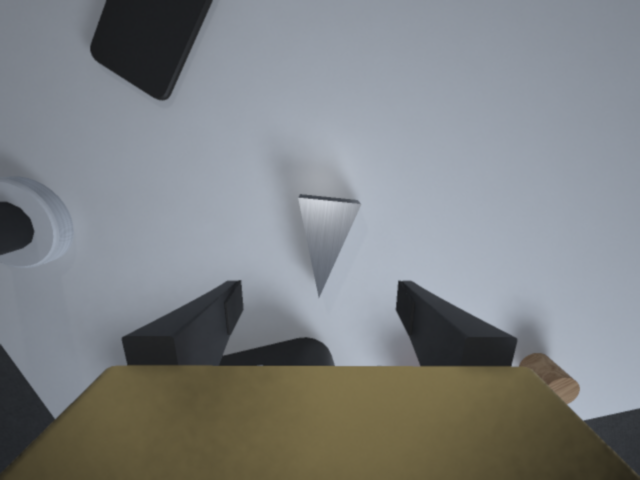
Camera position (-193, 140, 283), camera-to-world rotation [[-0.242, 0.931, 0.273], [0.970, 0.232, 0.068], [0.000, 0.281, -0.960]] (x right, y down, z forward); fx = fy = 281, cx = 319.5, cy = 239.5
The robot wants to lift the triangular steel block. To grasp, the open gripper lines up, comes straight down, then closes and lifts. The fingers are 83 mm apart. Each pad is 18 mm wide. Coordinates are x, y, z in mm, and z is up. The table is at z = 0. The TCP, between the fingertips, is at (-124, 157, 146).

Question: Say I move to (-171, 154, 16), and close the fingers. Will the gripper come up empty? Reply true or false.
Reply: true
